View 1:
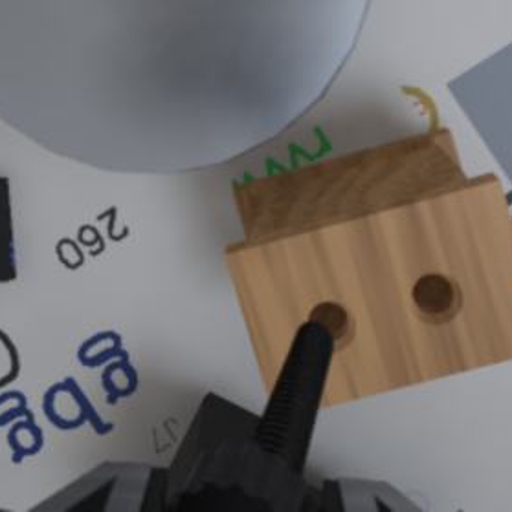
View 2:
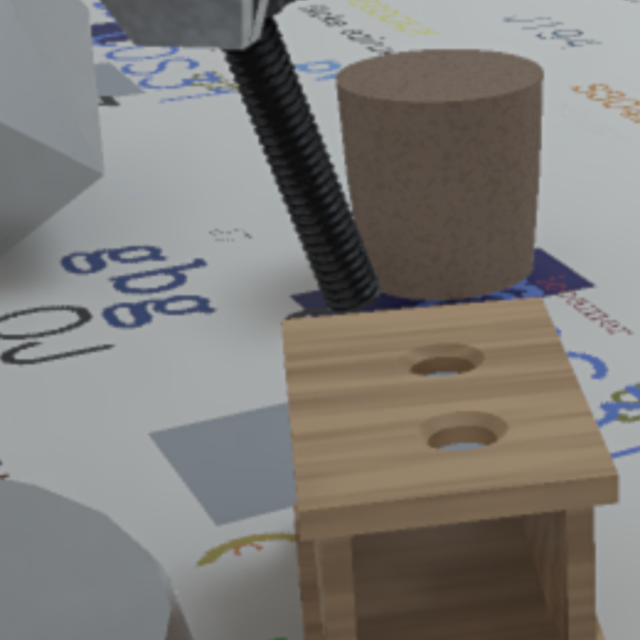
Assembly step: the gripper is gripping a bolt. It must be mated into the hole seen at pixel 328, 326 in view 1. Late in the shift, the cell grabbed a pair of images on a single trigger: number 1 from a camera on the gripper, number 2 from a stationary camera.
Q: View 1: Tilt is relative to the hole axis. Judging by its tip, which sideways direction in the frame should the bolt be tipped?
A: Left

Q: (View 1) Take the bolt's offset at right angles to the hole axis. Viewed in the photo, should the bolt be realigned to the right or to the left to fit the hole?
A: Right

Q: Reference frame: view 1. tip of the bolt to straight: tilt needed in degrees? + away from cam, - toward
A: -15°

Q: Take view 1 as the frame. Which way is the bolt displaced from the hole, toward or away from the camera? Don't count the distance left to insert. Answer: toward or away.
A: toward
